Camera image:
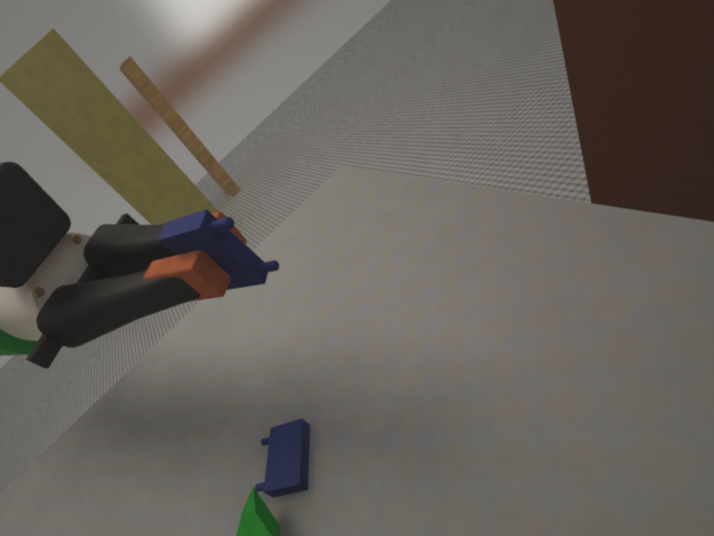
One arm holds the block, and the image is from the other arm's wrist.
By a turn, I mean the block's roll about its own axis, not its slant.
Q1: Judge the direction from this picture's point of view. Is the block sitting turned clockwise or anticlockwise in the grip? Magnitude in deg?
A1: Anticlockwise, 6°
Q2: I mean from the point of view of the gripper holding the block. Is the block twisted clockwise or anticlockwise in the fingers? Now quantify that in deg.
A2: Clockwise, 6°
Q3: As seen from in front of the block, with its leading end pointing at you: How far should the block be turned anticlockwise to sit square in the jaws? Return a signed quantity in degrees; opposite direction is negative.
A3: -6
